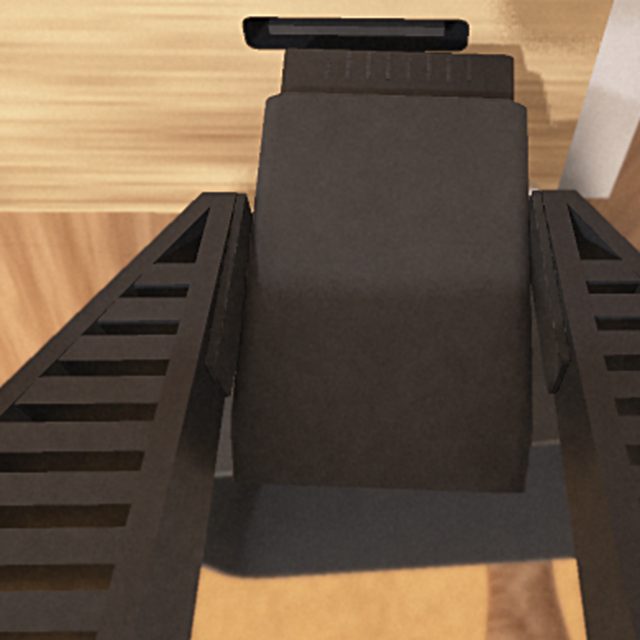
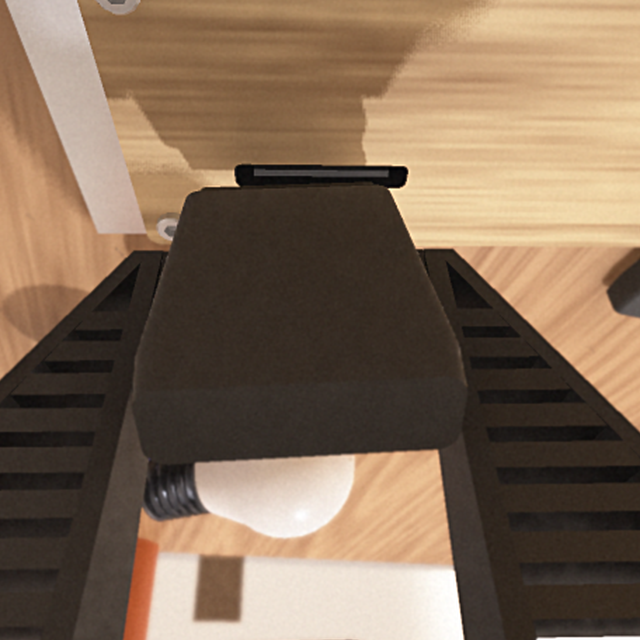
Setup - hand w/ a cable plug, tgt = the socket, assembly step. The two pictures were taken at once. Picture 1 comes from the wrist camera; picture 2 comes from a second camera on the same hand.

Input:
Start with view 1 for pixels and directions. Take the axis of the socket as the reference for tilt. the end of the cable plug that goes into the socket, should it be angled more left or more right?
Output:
left
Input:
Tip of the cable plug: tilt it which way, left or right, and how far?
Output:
1.5° to the left
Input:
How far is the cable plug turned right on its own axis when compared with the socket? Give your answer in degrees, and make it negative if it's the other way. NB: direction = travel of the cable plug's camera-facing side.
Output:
-1.2
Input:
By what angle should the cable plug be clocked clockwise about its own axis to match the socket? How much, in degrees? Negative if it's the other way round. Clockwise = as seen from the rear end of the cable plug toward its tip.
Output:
+1.2
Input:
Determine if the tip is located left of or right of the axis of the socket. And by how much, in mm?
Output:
right, 5.4 mm
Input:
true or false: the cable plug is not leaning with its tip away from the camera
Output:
true
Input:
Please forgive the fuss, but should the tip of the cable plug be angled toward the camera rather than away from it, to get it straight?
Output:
No
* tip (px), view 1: (399, 59)
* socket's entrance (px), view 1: (356, 34)
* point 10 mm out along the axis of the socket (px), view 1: (353, 86)
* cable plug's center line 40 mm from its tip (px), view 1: (384, 391)
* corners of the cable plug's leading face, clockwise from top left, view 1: (283, 46), (515, 53), (510, 72), (289, 65)
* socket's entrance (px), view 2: (321, 176)
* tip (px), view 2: (288, 196)
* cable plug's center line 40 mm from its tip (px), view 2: (298, 355)
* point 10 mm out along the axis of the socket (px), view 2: (322, 220)
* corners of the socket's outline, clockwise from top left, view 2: (233, 164), (409, 165), (405, 188), (235, 187)
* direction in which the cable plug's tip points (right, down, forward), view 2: [-0.06, -0.53, 0.85]
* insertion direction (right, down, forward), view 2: [-0.01, -0.79, 0.61]
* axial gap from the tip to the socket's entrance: 4.9 mm
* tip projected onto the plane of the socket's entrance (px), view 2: (288, 175)
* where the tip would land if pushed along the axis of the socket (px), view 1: (399, 35)
